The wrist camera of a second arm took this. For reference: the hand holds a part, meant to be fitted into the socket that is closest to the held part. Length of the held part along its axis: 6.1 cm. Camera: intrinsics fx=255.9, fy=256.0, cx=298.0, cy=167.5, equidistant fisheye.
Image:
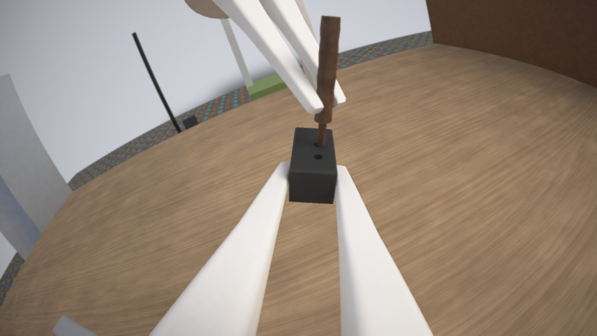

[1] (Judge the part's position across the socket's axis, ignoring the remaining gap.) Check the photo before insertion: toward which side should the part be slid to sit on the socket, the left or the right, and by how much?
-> The left, 1.4 mm
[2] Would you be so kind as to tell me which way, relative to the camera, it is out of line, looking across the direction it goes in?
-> Toward the camera
